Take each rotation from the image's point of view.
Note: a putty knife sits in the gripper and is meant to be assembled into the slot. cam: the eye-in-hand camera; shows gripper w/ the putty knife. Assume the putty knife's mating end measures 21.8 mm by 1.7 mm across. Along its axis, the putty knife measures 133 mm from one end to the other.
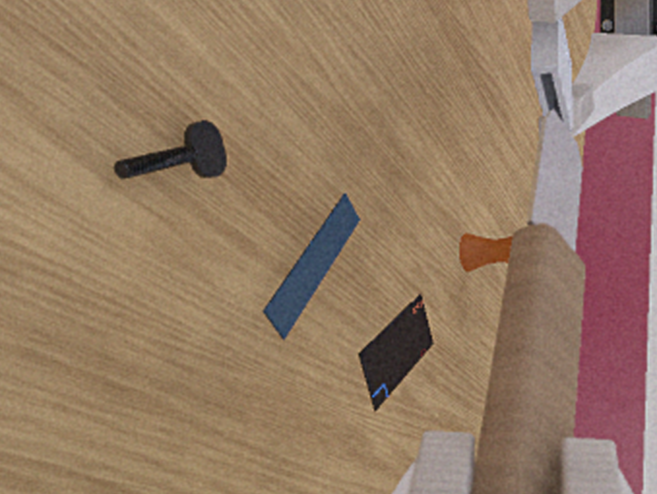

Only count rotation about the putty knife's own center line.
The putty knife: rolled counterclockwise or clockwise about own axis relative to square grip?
counterclockwise

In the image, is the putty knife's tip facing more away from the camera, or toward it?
away

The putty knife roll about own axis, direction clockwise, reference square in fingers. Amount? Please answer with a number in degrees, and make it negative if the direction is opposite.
-32
